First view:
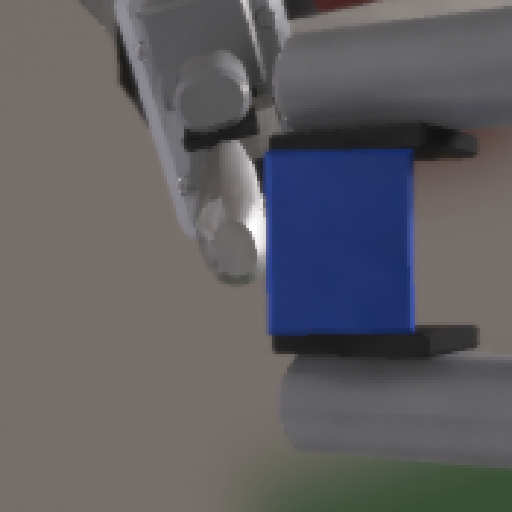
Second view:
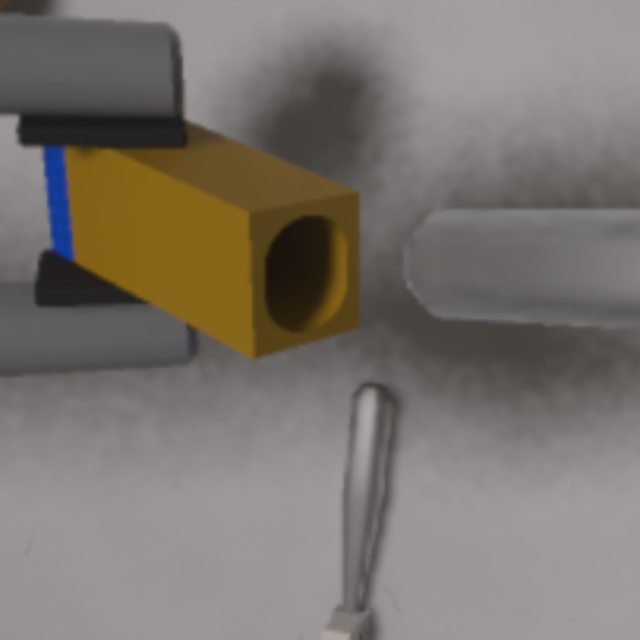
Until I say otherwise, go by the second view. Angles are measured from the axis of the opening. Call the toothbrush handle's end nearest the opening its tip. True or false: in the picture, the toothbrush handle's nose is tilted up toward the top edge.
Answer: False
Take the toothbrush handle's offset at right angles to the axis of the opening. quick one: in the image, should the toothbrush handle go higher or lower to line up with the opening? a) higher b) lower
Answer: b
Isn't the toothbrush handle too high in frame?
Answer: Yes
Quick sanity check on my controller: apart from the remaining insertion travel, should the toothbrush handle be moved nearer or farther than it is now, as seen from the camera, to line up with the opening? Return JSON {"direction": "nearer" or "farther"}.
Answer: {"direction": "nearer"}
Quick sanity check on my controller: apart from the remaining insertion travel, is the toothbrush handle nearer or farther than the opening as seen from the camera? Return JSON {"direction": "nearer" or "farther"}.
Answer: {"direction": "farther"}
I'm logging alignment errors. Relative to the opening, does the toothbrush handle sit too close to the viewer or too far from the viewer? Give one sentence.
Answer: It sits too far from the viewer.
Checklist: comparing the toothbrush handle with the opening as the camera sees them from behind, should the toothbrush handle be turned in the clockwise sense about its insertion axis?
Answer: No
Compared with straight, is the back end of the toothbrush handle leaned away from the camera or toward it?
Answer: Toward the camera
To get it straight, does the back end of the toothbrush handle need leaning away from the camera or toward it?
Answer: Away from the camera
